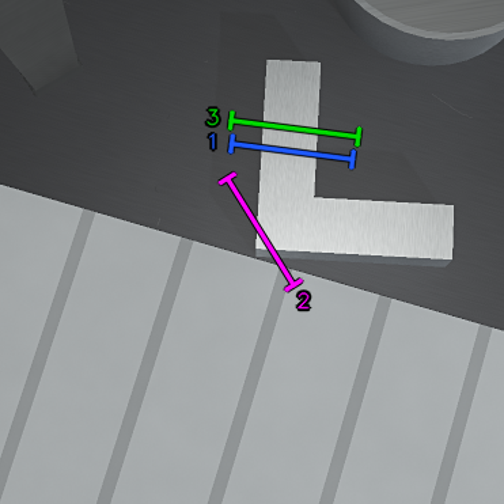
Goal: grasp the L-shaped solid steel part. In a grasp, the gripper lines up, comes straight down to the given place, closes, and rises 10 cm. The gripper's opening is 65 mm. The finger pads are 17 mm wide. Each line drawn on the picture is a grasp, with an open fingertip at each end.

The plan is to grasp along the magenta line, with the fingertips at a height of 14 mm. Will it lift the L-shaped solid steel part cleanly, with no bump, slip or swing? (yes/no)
no
